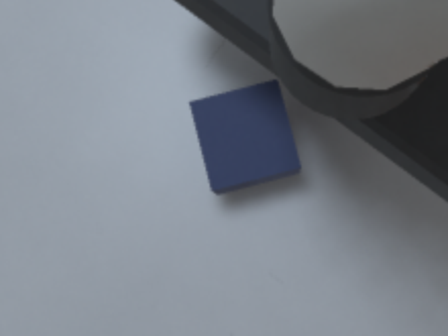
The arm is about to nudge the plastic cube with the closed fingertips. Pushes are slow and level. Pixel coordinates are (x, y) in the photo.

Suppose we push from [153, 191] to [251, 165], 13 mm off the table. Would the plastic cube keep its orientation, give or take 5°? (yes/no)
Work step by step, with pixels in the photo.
In the photo, it goes mostly right.
The center of mass is at [246, 139].
The push's line passes below the center of mass.
Pushing right, below the center of mass, turns it counterclockwise.
Answer: no
